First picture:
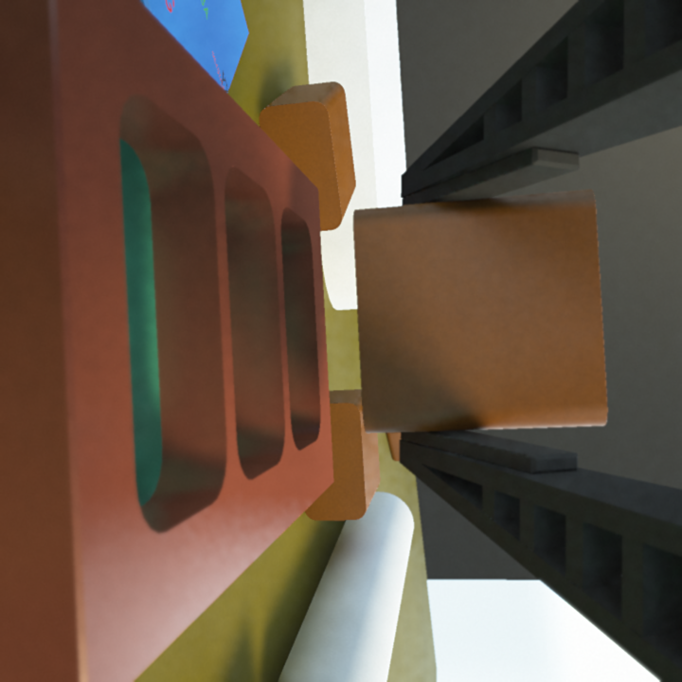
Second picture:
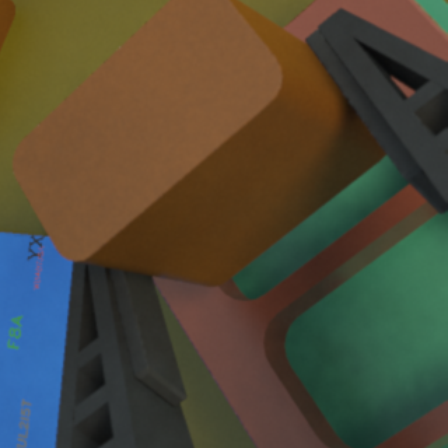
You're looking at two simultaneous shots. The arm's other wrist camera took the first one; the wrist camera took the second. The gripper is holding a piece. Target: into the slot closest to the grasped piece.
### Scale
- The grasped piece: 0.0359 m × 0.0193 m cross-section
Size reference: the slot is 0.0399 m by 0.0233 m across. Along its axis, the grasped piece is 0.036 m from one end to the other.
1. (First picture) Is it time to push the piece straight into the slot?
Yes. It's lined up and straight, so guide it straight in.

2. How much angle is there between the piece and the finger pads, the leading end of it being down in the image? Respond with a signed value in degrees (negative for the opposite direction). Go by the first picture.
3
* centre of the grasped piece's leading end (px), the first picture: (366, 322)
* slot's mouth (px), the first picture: (302, 329)
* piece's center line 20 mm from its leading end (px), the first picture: (486, 315)
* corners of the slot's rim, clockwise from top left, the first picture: (279, 200), (310, 225), (322, 437), (292, 455)
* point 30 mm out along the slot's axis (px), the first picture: (479, 318)
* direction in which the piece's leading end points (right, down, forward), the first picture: [-0.98, 0.05, 0.17]
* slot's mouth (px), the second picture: (293, 179)
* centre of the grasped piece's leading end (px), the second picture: (262, 172)
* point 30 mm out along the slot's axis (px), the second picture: (202, 143)
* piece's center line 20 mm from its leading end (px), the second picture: (198, 147)
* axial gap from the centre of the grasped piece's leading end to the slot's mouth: 11 mm
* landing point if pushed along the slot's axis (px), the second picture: (293, 184)
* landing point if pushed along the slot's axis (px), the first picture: (301, 326)
